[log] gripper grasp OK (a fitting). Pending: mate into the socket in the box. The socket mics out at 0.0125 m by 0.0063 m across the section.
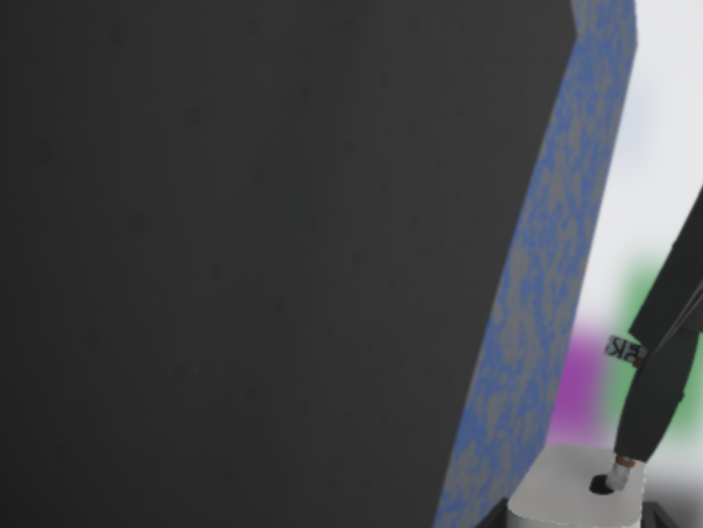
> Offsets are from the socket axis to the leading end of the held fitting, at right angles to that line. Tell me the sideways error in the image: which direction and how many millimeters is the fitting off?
Right, 2.8 mm
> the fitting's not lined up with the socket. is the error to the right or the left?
to the right
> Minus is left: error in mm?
2.8 mm
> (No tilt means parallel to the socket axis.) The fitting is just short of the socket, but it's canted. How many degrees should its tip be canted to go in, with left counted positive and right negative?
-17°
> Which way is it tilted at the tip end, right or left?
left
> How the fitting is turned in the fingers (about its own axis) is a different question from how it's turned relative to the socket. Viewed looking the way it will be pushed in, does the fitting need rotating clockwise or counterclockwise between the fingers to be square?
clockwise
